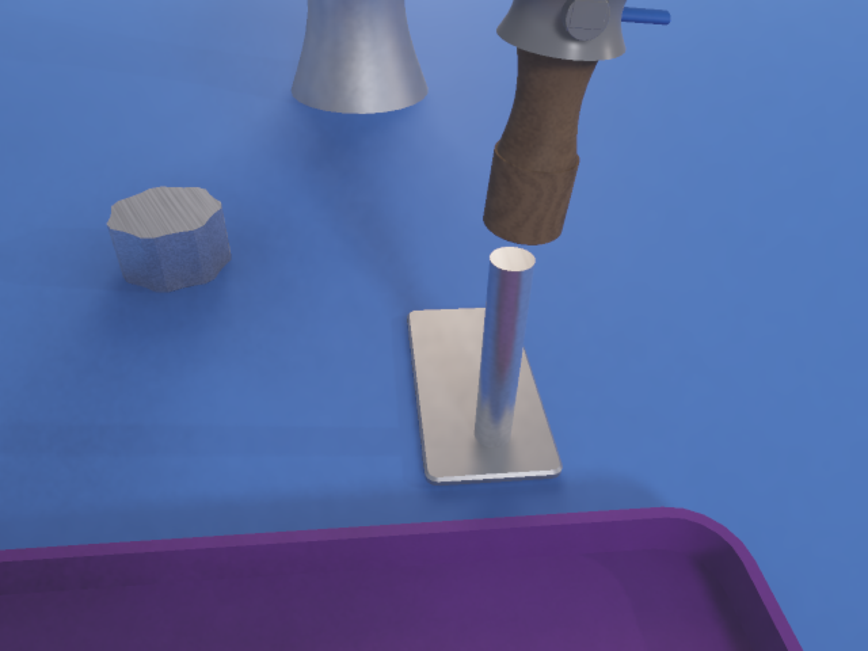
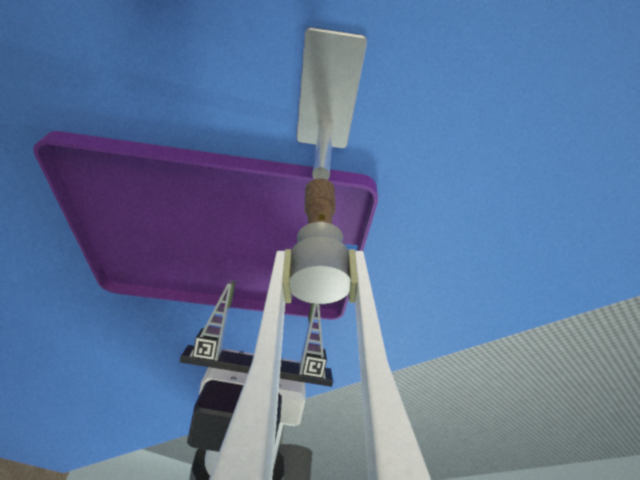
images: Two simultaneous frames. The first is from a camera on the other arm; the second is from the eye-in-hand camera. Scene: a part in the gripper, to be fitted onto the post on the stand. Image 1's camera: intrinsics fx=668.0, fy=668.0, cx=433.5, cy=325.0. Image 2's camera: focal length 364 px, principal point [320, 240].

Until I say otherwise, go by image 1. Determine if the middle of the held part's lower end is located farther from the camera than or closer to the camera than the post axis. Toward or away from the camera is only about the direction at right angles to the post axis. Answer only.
closer
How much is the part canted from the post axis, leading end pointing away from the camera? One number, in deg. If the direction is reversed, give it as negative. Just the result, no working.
1
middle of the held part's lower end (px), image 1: [522, 224]
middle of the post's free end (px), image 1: [512, 258]
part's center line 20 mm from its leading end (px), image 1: [544, 117]
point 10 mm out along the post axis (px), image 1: [517, 212]
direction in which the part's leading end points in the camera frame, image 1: [-0.10, 0.77, 0.63]
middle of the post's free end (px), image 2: [321, 174]
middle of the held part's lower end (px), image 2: [319, 189]
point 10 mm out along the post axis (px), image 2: [319, 186]
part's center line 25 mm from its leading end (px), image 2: [319, 226]
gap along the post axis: 9.0 mm
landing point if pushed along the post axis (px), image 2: [321, 179]
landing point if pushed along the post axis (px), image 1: [517, 266]
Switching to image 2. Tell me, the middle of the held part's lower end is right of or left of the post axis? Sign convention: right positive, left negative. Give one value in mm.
0.3
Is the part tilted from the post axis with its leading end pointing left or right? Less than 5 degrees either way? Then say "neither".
neither
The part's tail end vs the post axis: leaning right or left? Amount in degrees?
4 degrees right
